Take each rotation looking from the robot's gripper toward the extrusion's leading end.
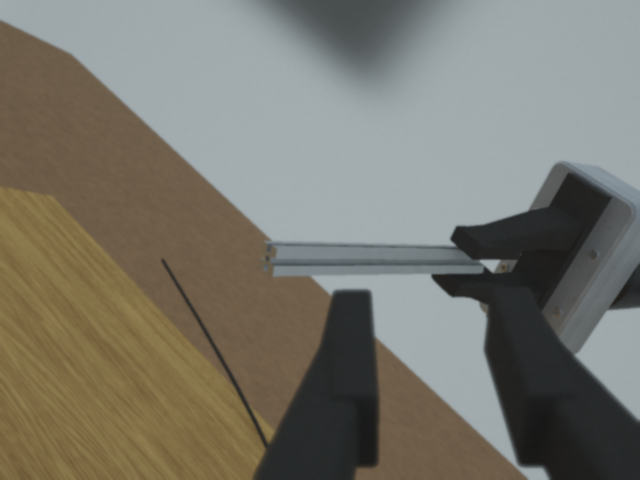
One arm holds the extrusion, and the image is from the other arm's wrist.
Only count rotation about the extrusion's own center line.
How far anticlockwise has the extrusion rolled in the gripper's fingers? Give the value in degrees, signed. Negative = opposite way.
-18
